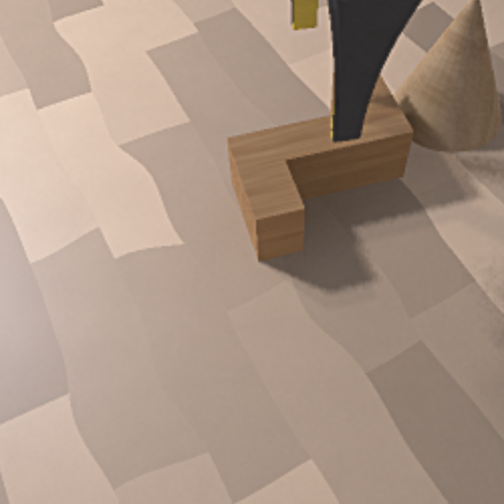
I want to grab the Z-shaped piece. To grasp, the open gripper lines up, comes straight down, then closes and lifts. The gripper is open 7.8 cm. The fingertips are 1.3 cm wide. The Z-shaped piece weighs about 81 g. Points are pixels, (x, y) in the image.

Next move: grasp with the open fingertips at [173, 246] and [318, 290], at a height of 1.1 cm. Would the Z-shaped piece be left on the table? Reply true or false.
true
